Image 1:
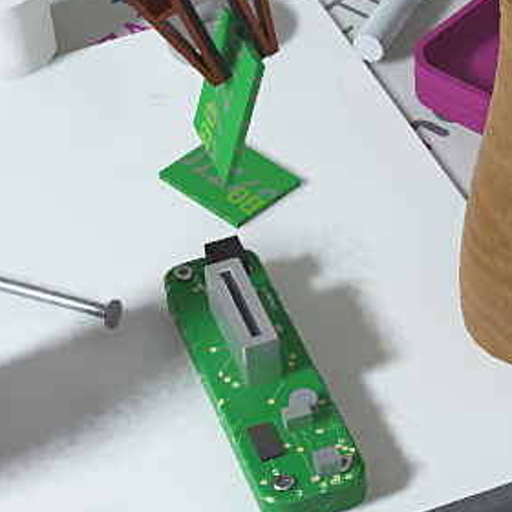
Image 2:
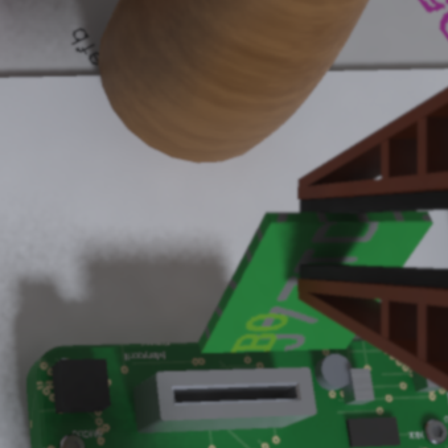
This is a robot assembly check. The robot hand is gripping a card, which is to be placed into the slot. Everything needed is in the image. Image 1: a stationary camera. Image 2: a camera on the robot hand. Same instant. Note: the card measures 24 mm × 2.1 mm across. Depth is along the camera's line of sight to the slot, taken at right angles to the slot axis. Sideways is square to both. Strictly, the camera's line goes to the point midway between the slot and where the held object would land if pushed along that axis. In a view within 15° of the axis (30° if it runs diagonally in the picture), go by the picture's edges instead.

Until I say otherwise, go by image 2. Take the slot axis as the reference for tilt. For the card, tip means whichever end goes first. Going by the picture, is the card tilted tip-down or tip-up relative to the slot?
tip-down
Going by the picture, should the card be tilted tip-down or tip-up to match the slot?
tip-up
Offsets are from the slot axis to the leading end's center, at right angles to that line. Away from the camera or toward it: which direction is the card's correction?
Away from the camera.
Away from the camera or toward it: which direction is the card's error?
Toward the camera.
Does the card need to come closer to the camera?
No.
